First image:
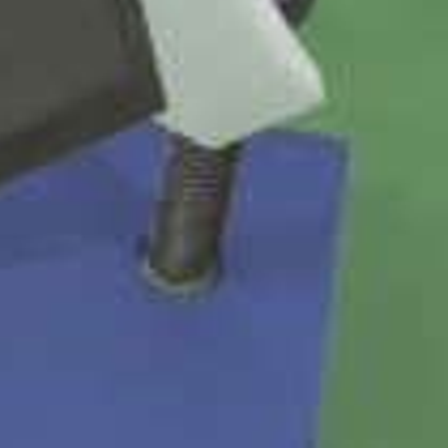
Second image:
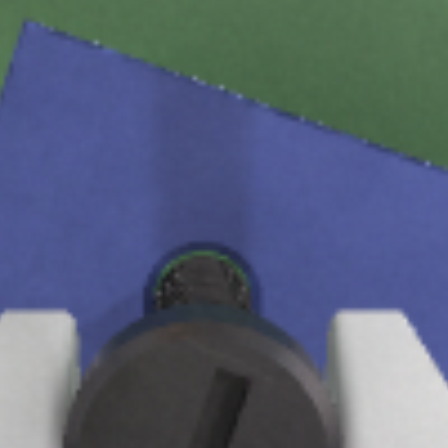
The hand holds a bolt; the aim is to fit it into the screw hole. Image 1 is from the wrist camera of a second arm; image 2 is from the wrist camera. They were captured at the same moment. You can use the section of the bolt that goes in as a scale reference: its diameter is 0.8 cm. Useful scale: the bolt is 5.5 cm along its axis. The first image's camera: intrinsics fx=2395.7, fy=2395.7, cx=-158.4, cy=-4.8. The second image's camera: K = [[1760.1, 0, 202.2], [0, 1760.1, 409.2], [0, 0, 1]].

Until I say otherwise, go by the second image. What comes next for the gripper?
It's lined up and straight, so guide it straight in.
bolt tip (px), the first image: (180, 259)
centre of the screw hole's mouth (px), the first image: (179, 260)
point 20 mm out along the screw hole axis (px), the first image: (200, 156)
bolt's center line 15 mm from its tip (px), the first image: (196, 181)
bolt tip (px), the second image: (202, 300)
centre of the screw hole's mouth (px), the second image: (202, 301)
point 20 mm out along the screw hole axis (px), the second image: (204, 345)
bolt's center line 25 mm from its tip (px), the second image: (202, 356)
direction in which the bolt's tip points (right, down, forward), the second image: [0.00, -0.22, 0.98]
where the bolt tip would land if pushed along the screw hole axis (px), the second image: (202, 299)
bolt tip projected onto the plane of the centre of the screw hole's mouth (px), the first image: (180, 260)
